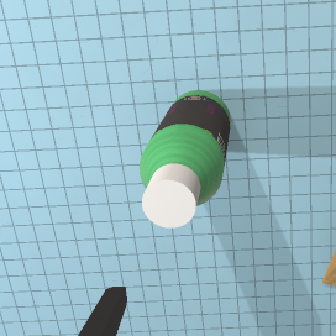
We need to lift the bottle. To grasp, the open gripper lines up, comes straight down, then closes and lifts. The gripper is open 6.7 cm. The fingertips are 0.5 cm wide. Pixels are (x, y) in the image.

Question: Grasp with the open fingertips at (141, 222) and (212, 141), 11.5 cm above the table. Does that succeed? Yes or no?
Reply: Yes
